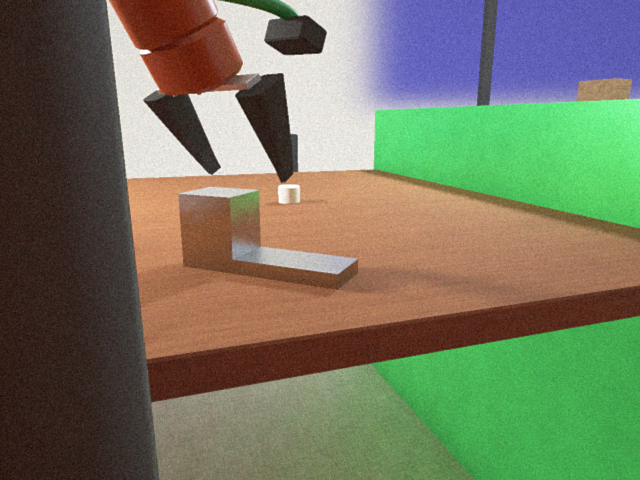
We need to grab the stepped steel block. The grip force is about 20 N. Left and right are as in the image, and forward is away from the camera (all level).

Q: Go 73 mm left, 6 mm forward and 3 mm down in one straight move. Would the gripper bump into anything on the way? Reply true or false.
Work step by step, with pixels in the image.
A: Path of the gripper's tip: (249, 174) to (175, 177)
Height above the table: 90 mm to 87 mm
Nothing is in the way.
Answer: false
